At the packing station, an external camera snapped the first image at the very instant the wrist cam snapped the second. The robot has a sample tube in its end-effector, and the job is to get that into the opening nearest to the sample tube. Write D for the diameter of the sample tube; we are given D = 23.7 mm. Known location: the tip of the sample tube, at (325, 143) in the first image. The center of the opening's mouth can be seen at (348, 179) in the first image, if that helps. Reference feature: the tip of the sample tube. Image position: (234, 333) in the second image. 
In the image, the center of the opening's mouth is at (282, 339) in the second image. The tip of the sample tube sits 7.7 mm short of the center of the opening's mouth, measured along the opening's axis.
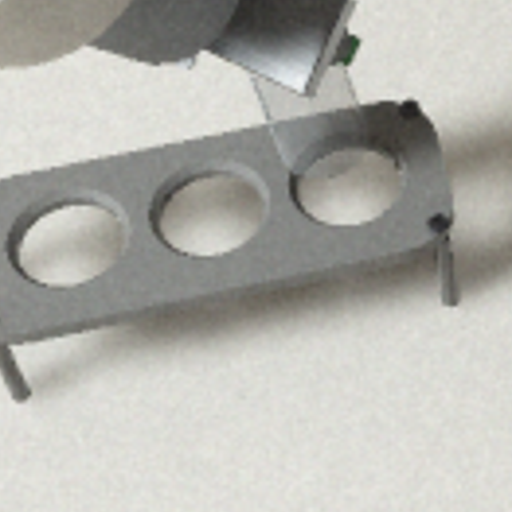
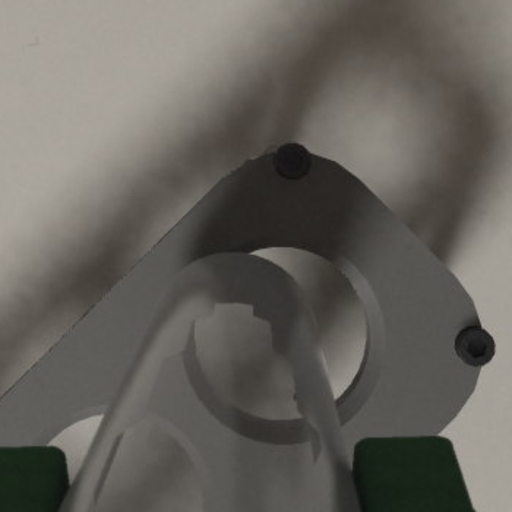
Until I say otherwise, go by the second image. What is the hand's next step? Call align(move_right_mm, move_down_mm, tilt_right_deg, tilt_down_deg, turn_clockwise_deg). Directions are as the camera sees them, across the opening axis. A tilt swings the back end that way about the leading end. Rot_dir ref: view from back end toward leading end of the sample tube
align(7.6, 2.6, 3, -4, 0)
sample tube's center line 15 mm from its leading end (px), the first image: (313, 111)
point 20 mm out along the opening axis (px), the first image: (338, 134)
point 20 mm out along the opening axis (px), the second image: (295, 374)
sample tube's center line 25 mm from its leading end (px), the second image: (227, 397)
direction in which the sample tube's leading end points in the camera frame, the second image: [0.07, 0.01, 1.00]
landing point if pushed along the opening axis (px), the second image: (232, 321)
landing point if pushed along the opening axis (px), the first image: (329, 160)
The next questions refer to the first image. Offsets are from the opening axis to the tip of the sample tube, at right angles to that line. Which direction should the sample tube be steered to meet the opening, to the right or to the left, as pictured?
It should be steered to the right.
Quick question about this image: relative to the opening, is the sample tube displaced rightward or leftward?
It's displaced leftward.
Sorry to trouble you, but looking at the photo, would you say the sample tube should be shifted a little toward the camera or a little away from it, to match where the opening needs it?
toward
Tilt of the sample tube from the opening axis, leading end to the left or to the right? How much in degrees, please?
5° right
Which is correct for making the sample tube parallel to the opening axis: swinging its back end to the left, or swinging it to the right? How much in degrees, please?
5° right
